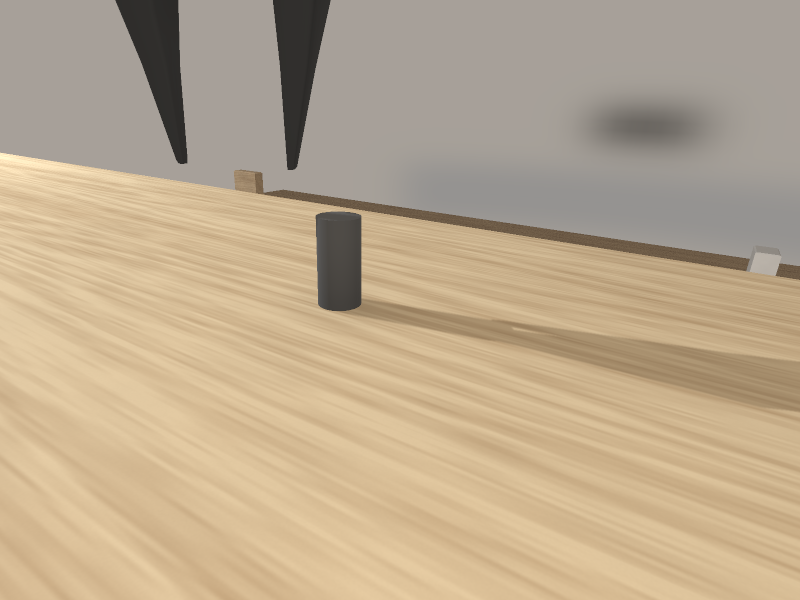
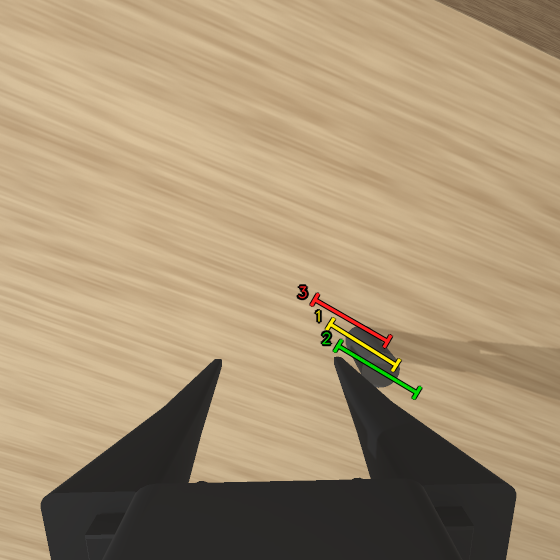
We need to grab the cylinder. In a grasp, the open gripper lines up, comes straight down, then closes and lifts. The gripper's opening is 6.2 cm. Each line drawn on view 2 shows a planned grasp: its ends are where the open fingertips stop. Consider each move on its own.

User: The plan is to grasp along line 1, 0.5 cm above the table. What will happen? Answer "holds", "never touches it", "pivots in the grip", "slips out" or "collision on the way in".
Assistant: holds

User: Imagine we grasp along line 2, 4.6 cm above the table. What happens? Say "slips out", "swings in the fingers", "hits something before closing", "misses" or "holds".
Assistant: holds
